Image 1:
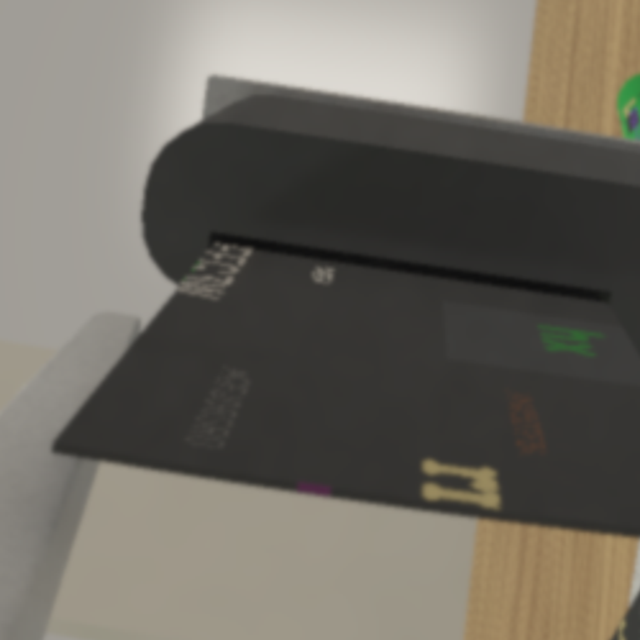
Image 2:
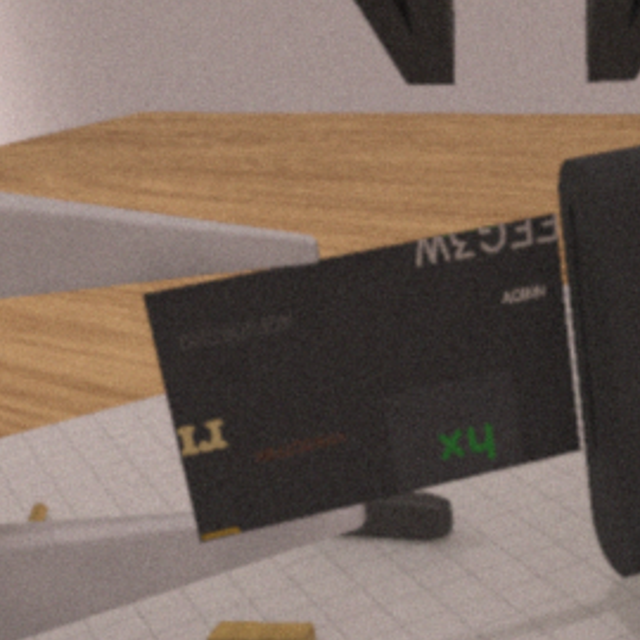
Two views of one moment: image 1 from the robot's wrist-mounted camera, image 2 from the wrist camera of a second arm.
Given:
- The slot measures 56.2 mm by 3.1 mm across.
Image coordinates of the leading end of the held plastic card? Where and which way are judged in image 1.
[410, 277]
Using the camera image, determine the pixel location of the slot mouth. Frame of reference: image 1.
[409, 272]
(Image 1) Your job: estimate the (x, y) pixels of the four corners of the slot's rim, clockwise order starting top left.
[209, 231], [612, 291], [608, 313], [207, 253]
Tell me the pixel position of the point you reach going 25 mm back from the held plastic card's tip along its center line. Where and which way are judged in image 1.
[409, 319]
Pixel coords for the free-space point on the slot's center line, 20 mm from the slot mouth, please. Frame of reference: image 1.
[408, 304]
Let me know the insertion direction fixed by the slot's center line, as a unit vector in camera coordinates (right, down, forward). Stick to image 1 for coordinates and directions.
[-0.07, -0.16, 0.98]
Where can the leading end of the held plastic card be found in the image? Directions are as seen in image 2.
[569, 335]
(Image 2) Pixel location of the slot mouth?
[583, 331]
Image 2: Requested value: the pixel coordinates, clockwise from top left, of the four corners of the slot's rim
[568, 202], [573, 205], [598, 452], [593, 448]
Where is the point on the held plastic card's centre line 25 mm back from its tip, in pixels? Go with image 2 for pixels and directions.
[459, 359]
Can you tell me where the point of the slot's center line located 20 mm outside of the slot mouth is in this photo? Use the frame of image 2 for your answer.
[497, 351]
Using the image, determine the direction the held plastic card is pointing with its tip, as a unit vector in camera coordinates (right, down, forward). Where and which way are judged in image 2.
[0.94, -0.23, 0.24]
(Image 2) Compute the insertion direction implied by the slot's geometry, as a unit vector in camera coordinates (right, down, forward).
[0.94, -0.23, 0.24]
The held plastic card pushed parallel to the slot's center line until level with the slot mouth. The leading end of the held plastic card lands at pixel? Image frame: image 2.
[584, 332]
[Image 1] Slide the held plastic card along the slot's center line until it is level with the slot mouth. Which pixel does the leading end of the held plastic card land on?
[410, 272]
